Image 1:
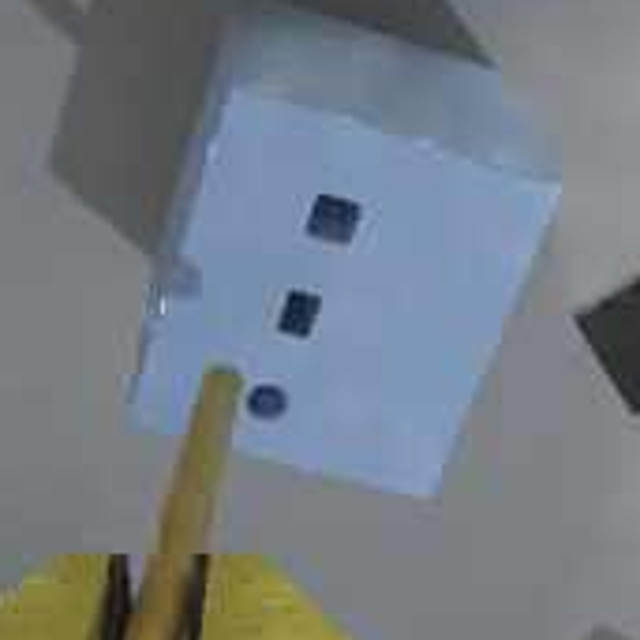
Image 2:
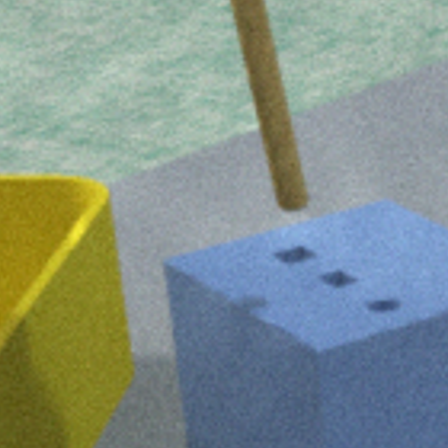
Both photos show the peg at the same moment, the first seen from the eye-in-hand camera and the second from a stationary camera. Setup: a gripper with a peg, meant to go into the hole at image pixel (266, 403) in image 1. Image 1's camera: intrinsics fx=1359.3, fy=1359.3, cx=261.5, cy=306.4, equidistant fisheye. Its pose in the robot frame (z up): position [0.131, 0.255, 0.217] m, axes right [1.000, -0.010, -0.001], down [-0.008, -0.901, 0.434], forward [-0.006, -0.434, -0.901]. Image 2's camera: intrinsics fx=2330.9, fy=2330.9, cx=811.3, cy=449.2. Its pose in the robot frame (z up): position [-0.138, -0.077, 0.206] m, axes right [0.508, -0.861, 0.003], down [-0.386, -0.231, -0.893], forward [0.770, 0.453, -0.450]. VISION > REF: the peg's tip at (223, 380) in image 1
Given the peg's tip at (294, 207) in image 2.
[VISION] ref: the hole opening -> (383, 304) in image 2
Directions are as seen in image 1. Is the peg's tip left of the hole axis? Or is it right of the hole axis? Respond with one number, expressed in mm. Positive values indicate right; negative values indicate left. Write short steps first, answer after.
Tip at (223, 380), hole at (266, 403)
Gap along the axis ≈ 16.2 mm
Pushed straight in, it lands at (226, 322)
Its miss has a component of 42.3 px left
Scale that way ≈ 7.42 px/mm
Offset = 42.3 / 7.42 = 5.7 mm
Final answer: -5.7

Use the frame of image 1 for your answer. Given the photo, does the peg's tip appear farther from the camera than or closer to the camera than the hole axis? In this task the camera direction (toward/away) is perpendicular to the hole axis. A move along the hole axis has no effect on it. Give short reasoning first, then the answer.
Image 1: tip at (223, 380), hole at (266, 403)
Image 2: tip at (294, 207), hole at (383, 304)
Let g be the gap along the axis, d the offset away from image 1's camera, and s the offset to the right in image 1
s ≈ -5.7 mm
In image 1 it looks -2.8 mm out along the axis: 0.5 g + 0.87 d + 0.03 s = -2.8
In image 2 it looks 16.6 mm out along the axis: 0.92 g - 0.27 d + 0.28 s = 16.6
Solving: g = 16.2 mm, d = -12.3 mm
Final answer: closer

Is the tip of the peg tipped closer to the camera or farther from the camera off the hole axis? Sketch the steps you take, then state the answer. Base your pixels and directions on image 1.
If it were straight, the peg would be seen about 29° from end-on
It's seen about 25° from end-on
Its back end leans 29 - 25 = 4° closer to the camera, so its tip points farther from the camera
Final answer: farther
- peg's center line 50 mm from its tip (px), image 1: (162, 610)
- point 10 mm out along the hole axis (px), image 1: (267, 441)
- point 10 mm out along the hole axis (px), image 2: (378, 247)
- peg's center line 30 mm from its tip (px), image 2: (253, 29)
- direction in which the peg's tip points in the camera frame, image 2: [0.11, 0.87, 0.47]
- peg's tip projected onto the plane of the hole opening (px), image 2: (303, 299)

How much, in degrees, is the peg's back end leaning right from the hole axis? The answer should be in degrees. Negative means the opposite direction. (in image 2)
-6

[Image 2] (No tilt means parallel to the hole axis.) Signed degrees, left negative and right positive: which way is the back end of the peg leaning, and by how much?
-6°
